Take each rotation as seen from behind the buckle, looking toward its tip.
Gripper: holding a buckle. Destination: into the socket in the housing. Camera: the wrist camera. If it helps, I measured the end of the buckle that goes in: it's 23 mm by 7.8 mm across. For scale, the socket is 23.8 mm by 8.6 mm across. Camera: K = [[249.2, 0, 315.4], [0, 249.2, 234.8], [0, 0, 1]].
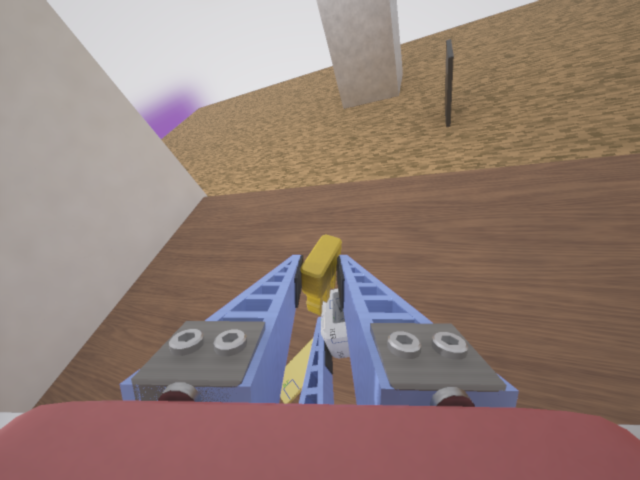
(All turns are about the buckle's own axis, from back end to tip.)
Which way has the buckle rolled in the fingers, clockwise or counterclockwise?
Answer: Clockwise
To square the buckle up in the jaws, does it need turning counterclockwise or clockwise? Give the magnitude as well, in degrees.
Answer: Counterclockwise, 24°
